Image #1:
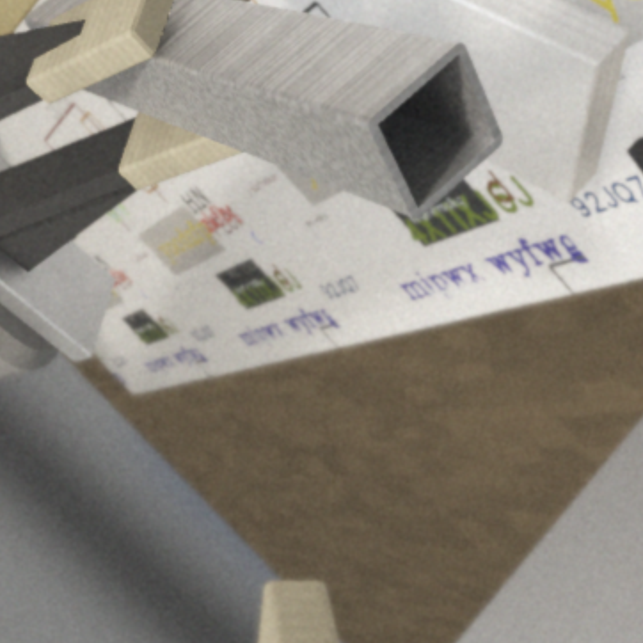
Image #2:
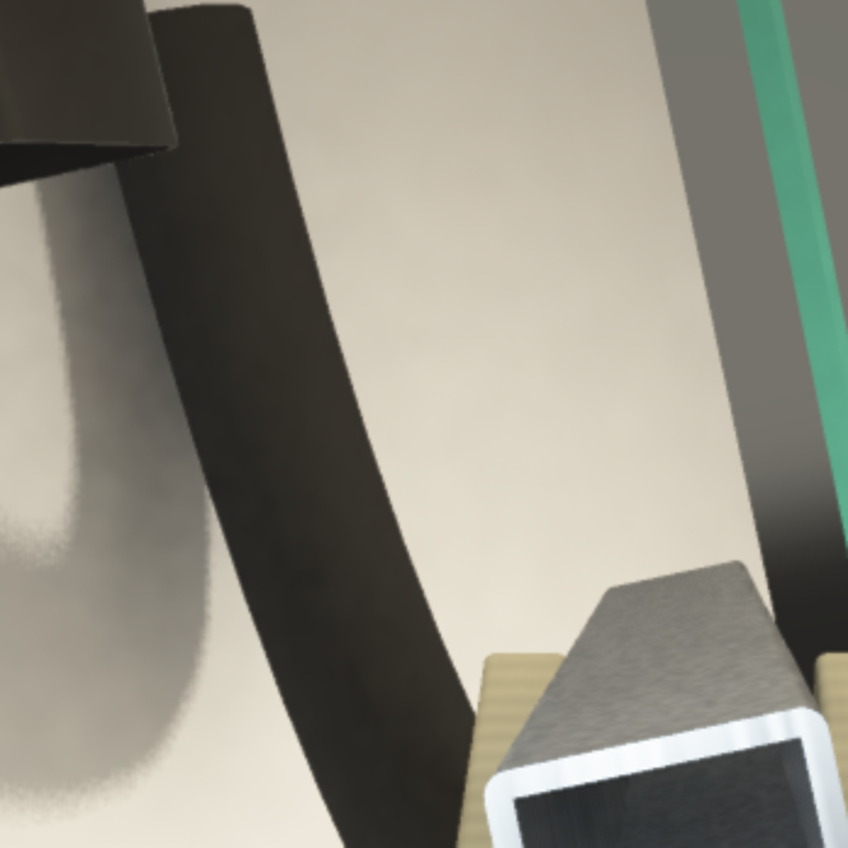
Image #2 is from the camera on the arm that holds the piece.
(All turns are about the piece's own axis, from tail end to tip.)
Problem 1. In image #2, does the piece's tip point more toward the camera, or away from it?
away

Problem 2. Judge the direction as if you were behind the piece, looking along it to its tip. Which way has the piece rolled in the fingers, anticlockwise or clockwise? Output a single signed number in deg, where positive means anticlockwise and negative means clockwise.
12
